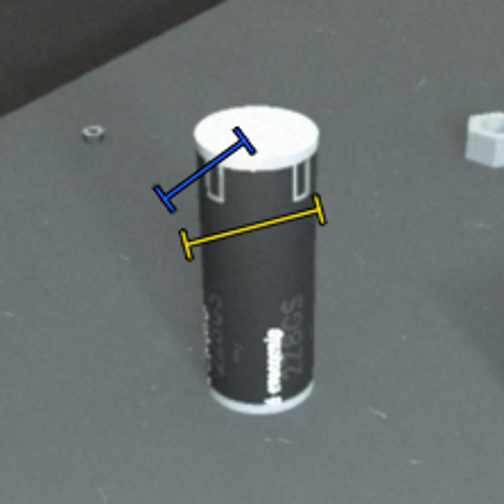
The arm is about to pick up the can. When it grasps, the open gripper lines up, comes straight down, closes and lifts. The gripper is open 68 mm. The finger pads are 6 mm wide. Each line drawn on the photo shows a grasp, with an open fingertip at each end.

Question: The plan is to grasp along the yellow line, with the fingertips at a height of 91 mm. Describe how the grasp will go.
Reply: It's held firmly, and lifts cleanly.
